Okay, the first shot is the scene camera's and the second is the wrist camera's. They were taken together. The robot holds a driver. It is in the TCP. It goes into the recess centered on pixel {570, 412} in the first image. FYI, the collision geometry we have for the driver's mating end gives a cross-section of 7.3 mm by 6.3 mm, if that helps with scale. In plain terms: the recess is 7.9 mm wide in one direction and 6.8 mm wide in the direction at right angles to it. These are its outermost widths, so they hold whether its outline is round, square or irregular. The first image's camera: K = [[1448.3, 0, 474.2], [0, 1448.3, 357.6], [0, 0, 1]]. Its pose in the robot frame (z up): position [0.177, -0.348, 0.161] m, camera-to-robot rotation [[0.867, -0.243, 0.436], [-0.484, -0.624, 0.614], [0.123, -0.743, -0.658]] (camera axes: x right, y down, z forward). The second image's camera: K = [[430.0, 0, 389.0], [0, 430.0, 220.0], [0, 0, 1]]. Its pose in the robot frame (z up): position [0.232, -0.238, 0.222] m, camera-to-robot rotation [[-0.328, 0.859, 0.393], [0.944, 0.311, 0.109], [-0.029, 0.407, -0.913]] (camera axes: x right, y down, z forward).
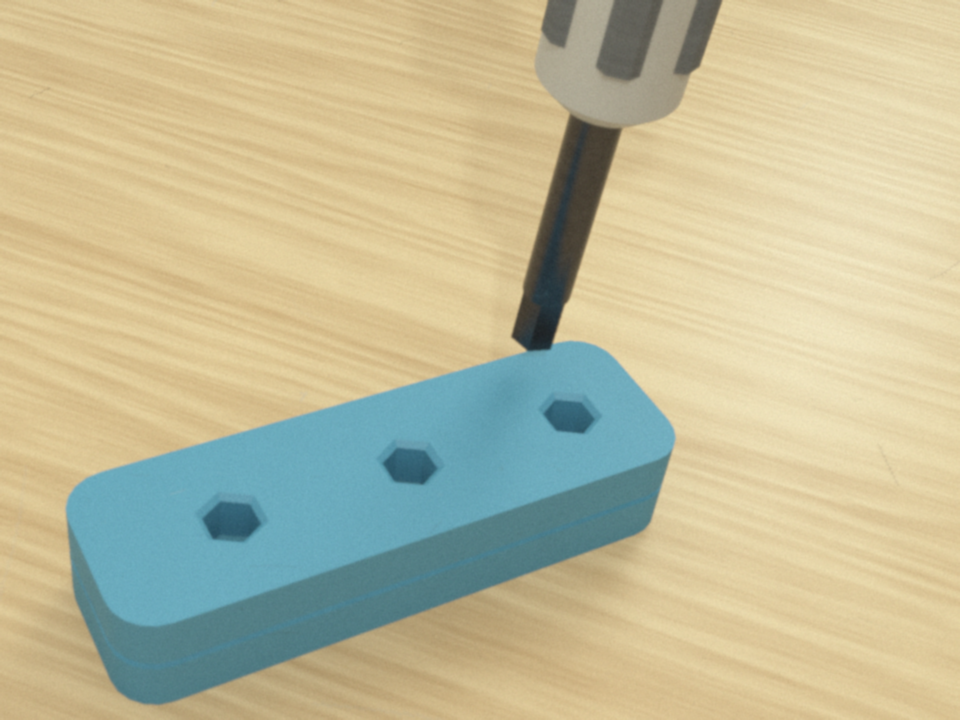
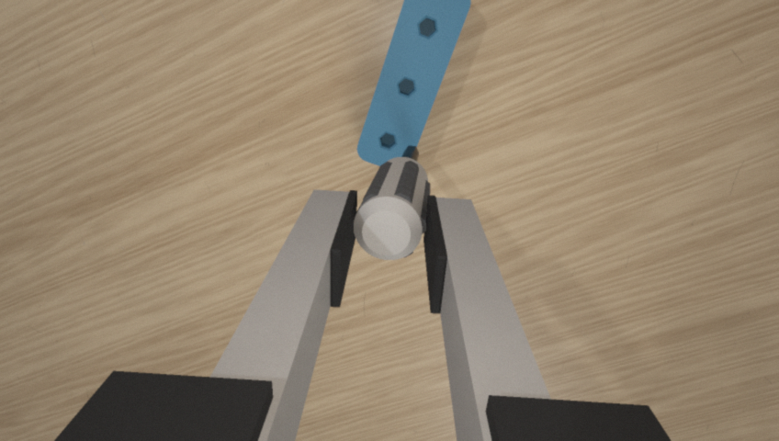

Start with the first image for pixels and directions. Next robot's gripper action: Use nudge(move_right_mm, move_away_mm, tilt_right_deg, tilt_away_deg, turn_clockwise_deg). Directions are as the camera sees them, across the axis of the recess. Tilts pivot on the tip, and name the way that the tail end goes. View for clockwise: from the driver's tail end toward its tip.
nudge(7.7, -9.4, -4, 4, 16)
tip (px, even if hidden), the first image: (532, 337)
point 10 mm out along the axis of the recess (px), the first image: (581, 362)
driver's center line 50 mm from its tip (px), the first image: (612, 63)
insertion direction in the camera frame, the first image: [-0.12, 0.74, 0.66]
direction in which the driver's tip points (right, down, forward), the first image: [-0.17, 0.68, 0.71]
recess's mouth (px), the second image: (387, 141)
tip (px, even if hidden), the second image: (411, 152)
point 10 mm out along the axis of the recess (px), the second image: (387, 146)
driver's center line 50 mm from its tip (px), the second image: (401, 183)
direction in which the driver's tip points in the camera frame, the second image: [0.12, -0.38, 0.92]
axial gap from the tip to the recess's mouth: 4.7 mm
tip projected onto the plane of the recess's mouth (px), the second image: (411, 149)
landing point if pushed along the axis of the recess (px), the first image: (528, 360)
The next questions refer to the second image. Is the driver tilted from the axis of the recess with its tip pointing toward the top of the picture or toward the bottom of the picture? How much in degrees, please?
down, 1.5°
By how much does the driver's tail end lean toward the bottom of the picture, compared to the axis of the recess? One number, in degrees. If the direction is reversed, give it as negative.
-1.5
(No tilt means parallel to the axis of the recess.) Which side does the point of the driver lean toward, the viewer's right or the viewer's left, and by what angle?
The viewer's right, 5.2°
